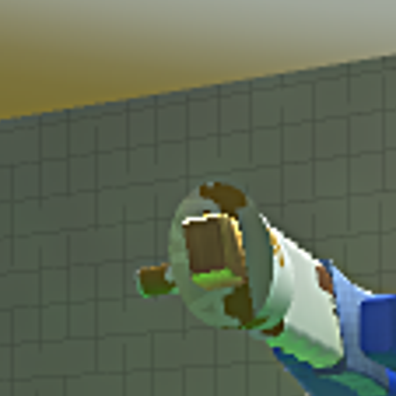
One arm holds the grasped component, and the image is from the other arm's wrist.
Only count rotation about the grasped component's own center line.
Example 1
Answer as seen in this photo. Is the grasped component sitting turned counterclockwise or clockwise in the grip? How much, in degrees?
counterclockwise, 10°
